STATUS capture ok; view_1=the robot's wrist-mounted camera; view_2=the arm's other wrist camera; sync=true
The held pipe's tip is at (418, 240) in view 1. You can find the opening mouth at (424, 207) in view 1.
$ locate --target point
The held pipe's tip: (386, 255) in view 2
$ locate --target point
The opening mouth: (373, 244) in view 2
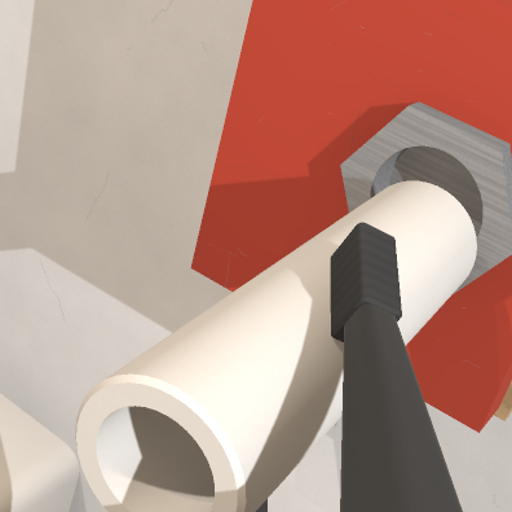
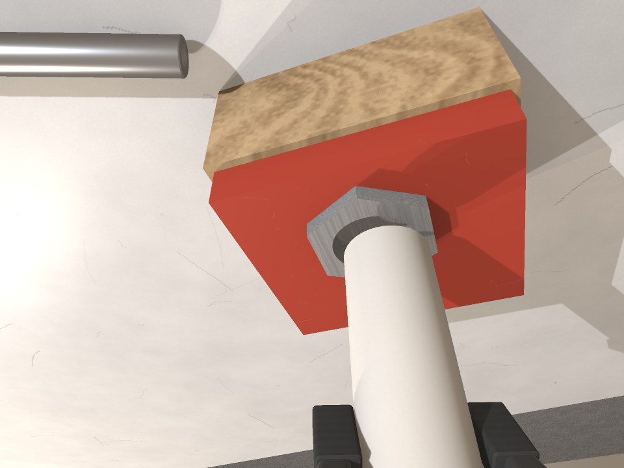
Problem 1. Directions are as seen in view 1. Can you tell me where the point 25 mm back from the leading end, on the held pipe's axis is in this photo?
(372, 280)

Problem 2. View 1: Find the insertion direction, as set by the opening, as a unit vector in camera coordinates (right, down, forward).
[0.46, -0.32, 0.83]

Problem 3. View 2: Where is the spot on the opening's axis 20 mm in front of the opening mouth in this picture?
(380, 295)

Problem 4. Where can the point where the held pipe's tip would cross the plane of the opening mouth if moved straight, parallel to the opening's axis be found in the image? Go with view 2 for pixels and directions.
(383, 235)

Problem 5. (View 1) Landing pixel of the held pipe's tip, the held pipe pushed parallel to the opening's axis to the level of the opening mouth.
(433, 229)

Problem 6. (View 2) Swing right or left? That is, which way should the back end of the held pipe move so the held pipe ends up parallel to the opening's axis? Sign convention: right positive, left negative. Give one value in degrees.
0

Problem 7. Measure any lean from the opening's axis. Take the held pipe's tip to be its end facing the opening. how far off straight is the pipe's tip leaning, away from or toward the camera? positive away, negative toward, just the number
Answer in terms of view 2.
+4°

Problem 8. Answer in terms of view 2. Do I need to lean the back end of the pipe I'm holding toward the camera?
No.

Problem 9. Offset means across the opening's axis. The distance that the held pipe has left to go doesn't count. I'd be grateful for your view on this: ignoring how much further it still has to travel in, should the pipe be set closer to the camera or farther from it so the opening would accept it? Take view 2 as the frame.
farther

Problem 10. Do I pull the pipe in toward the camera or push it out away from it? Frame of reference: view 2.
Push it out away from the camera, 4.2 mm.

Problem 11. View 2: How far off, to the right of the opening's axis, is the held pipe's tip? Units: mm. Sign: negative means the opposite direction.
3.4

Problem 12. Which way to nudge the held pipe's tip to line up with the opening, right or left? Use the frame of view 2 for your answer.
left

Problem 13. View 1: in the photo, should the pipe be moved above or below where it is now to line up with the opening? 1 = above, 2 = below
1

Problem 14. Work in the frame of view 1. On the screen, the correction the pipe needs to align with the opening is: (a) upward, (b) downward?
(a) upward
